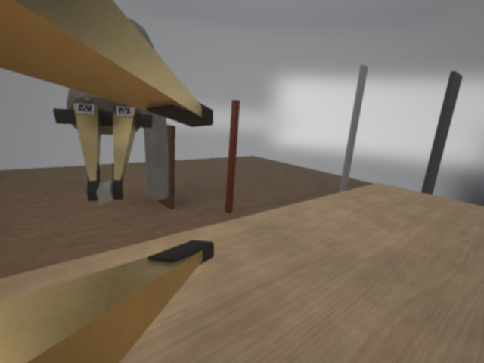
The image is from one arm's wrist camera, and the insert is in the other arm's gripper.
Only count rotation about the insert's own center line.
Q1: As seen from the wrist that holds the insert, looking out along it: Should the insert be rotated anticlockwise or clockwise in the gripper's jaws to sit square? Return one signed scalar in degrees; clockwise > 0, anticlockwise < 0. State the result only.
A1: -10

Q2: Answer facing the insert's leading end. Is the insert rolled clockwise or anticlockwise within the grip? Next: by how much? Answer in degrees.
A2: anticlockwise, 10 degrees

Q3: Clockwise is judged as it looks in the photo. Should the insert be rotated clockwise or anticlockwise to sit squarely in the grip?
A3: clockwise

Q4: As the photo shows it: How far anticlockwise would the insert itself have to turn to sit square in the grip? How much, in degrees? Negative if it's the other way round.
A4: -10
